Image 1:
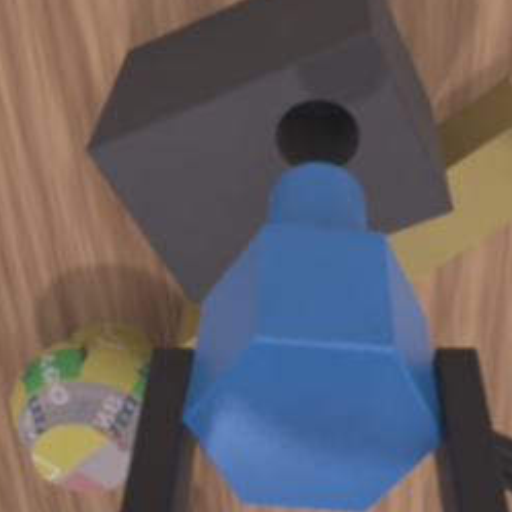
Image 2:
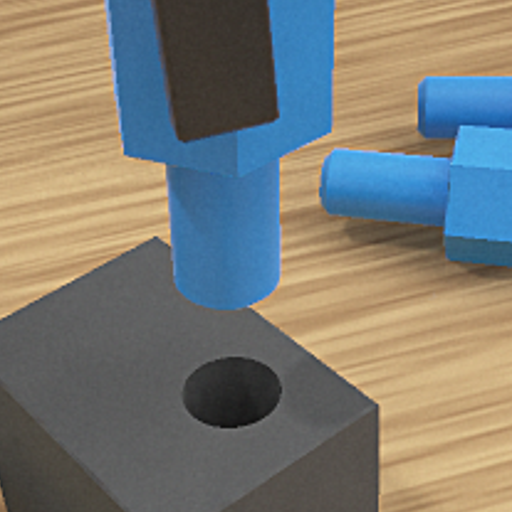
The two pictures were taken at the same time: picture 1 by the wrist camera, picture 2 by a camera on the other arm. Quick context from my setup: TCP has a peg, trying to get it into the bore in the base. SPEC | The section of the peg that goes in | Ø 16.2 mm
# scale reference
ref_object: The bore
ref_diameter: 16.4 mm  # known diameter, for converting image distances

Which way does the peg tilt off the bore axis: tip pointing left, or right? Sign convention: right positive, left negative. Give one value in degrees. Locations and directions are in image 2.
-2
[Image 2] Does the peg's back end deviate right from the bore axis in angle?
Yes
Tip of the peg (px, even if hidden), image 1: (317, 198)
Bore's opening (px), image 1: (317, 137)
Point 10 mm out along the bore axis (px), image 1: (317, 164)
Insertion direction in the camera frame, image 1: [0.01, -0.55, 0.83]
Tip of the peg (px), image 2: (227, 284)
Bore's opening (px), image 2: (231, 391)
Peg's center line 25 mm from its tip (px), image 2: (221, 147)
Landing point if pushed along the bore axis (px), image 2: (237, 390)
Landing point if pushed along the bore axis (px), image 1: (317, 132)
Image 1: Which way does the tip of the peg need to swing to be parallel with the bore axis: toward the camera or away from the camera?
Toward
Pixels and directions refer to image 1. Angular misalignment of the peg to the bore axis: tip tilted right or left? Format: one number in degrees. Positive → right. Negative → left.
0
